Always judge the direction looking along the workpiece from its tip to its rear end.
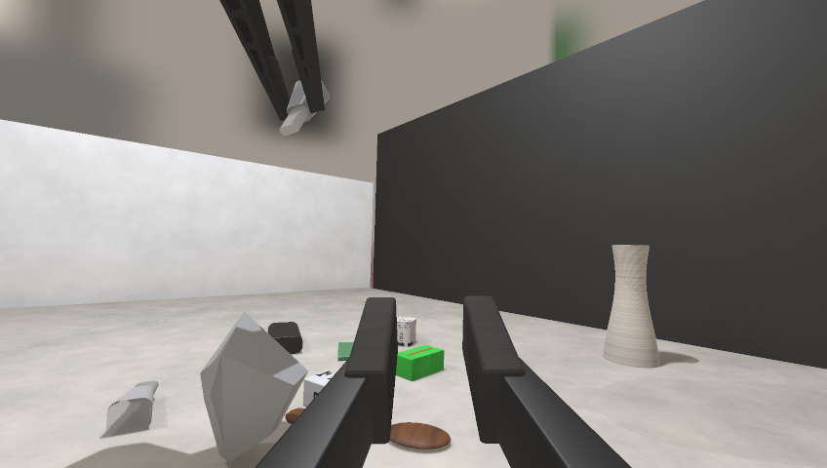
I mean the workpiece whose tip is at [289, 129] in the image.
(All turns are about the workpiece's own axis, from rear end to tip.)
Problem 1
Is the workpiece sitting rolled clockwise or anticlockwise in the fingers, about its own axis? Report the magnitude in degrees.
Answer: 5° anticlockwise
